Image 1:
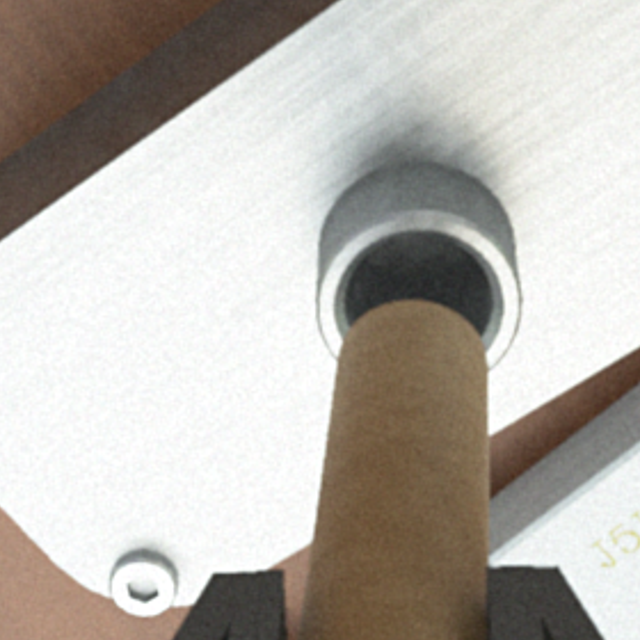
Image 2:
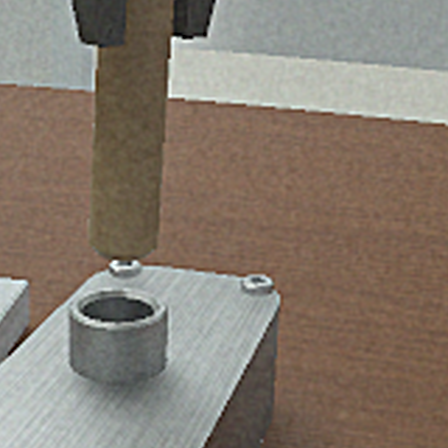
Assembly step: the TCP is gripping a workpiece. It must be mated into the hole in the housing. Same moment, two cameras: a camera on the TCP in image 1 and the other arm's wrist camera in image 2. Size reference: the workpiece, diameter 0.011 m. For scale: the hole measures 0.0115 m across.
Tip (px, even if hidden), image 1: (412, 359)
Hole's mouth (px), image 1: (418, 309)
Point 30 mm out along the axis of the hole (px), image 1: (427, 521)
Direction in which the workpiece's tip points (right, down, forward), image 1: [0.06, -0.57, 0.82]
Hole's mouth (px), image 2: (117, 305)
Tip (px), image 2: (122, 253)
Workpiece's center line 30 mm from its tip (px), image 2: (133, 62)
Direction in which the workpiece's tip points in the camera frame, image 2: [-0.08, 0.96, 0.27]
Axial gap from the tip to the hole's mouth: 9.0 mm
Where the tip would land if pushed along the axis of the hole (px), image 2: (122, 306)
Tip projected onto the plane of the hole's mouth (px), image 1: (411, 304)
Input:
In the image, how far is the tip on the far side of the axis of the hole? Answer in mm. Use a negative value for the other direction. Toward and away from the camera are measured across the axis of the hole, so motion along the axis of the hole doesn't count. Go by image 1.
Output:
-0.5
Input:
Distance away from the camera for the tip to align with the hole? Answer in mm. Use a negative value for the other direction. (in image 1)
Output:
0.5
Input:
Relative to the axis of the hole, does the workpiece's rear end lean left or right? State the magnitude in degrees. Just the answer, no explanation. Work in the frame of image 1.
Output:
Left, 3°
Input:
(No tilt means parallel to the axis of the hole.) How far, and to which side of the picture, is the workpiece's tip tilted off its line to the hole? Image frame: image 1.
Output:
3° to the right
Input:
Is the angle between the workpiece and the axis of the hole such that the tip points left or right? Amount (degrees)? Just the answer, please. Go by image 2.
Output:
Left, 2°
